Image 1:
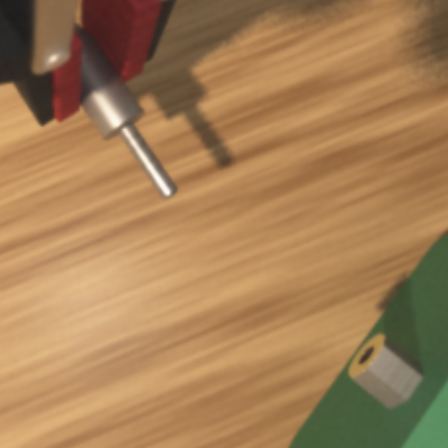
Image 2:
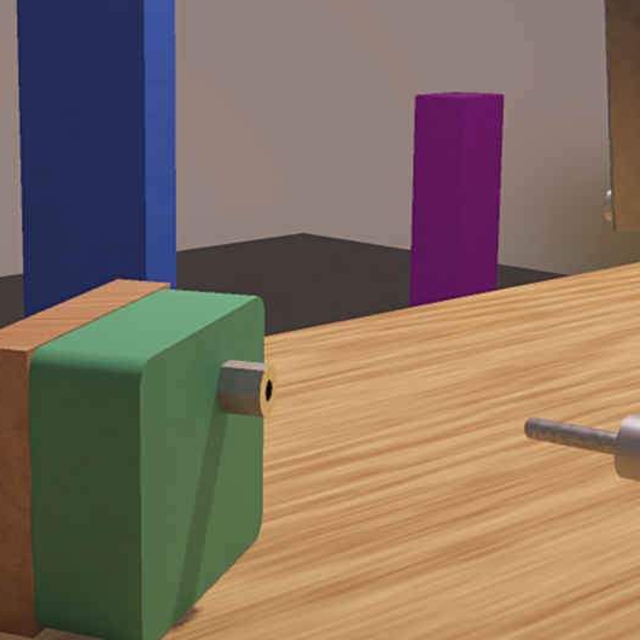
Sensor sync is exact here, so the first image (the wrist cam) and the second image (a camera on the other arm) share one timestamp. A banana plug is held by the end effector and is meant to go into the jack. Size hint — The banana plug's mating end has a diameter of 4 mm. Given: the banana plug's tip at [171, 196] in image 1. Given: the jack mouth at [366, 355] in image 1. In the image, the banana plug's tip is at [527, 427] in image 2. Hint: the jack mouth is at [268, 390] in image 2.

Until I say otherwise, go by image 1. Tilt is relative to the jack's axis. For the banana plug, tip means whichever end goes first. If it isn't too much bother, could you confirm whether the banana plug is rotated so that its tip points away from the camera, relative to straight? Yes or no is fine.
No
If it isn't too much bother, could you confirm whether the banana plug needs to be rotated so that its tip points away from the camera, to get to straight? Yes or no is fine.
Yes
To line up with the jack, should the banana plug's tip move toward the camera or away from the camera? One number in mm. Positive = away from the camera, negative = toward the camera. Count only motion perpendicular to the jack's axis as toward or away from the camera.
-1.6
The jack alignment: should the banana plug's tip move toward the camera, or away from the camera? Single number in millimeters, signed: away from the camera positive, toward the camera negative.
-1.6
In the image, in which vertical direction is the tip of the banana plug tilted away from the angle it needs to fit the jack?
Down
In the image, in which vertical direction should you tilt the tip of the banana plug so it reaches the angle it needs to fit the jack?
Up
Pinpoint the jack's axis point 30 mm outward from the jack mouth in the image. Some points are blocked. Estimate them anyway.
[242, 254]
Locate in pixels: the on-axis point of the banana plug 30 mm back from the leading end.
[94, 81]
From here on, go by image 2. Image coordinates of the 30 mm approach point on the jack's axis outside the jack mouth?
[424, 407]
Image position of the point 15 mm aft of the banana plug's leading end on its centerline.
[610, 442]
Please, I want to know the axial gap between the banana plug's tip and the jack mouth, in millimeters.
48.5 mm
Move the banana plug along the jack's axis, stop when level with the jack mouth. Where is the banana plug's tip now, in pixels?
[267, 399]
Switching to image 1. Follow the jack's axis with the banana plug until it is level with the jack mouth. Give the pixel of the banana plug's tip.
[365, 352]
